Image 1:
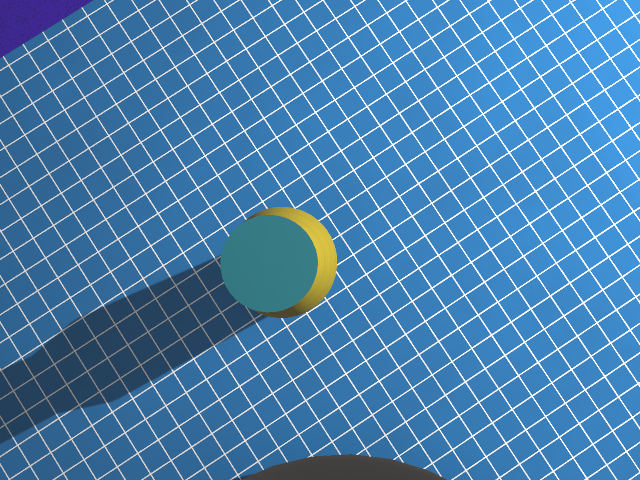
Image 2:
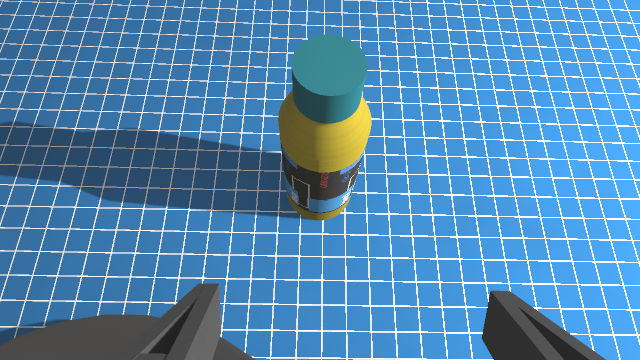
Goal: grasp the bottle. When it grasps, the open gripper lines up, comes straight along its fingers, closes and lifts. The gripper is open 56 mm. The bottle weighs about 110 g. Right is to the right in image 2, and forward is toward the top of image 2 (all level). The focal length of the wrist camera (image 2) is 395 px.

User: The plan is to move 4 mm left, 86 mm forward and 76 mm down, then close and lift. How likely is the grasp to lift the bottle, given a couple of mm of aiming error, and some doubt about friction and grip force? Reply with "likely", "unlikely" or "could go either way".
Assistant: likely

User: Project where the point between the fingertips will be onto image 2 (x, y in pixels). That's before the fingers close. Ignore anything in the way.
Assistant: (320, 133)
